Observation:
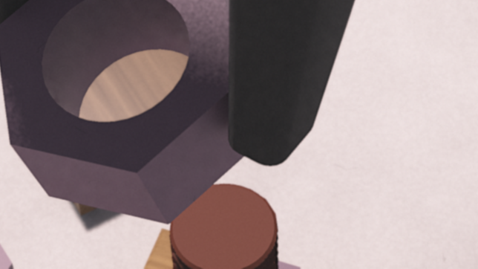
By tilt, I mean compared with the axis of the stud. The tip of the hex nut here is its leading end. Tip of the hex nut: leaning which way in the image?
Right
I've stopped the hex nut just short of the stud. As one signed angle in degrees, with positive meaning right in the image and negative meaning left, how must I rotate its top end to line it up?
11.1°
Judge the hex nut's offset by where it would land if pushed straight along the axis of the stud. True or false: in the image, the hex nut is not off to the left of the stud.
False
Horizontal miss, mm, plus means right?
-8.2 mm
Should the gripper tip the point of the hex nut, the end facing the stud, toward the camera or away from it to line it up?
Toward the camera
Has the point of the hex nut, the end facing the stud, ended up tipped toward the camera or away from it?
Away from it
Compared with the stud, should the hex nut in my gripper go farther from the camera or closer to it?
It should go farther from the camera.
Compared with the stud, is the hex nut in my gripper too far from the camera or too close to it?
It's too close to the camera.
